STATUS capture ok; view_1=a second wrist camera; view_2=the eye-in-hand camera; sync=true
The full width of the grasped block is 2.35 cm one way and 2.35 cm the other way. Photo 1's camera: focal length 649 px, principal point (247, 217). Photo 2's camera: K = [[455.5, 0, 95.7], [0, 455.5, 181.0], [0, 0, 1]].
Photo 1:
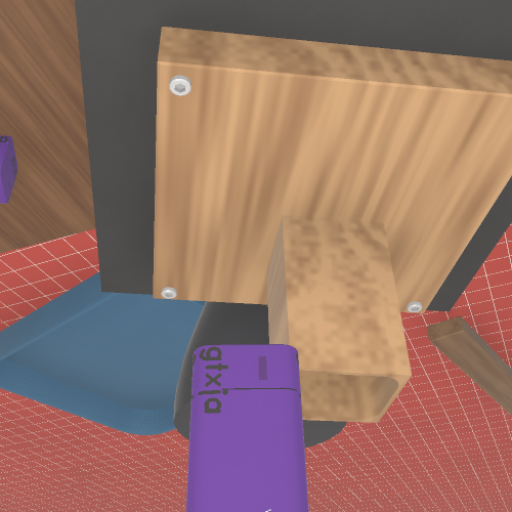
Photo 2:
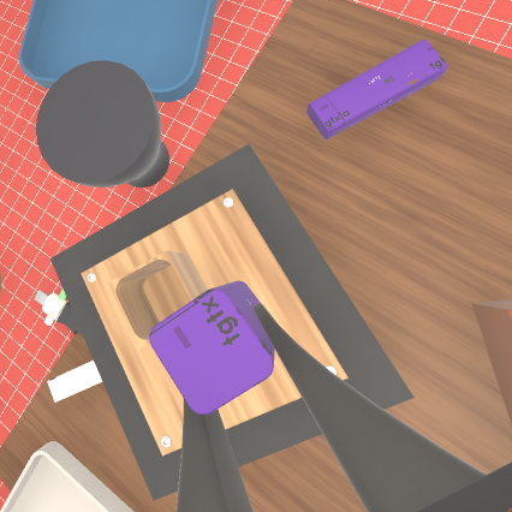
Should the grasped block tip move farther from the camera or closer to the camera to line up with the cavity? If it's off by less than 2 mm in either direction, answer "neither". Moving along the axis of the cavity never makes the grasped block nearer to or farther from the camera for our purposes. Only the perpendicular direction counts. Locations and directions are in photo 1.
Farther
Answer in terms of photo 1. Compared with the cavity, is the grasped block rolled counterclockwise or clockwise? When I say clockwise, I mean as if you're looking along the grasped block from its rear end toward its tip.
Counterclockwise
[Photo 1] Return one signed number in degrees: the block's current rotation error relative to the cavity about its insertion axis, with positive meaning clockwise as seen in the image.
-7
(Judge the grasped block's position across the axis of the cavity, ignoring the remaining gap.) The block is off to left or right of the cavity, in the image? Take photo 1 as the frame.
Left
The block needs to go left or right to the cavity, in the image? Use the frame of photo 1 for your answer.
Right
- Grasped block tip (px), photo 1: (245, 368)
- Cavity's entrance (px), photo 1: (337, 398)
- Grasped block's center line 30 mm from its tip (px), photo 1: (247, 503)
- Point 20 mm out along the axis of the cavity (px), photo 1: (345, 475)
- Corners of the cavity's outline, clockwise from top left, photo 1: (295, 372), (405, 377), (374, 420), (277, 417)
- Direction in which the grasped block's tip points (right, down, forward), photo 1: [-0.01, -0.77, 0.64]
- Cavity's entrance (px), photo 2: (153, 299)
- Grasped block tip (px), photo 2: (235, 319)
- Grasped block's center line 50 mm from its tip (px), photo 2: (220, 336)
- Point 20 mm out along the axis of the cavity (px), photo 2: (139, 302)
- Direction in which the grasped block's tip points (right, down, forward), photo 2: [0.37, 0.17, 0.91]
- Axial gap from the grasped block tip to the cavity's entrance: 3.0 mm
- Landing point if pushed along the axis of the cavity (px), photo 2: (236, 318)
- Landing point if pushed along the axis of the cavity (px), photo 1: (245, 356)
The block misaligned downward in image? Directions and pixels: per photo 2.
Yes
